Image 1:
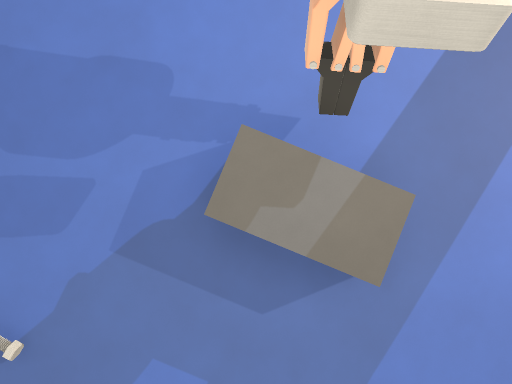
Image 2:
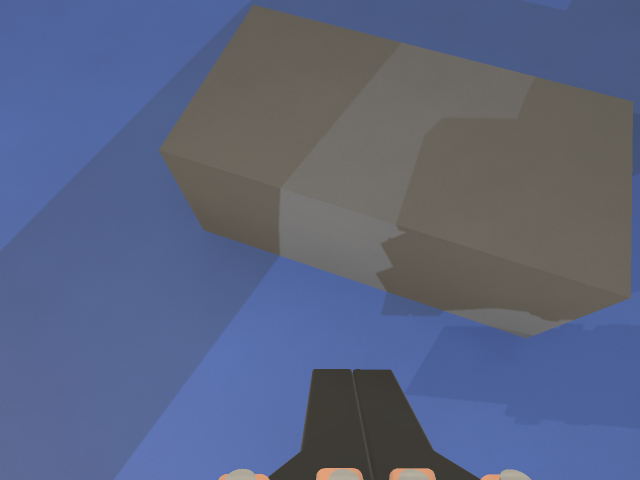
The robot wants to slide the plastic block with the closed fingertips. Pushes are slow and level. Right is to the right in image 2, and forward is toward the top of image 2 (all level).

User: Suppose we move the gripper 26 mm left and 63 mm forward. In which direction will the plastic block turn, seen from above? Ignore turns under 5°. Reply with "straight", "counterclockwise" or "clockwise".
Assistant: clockwise
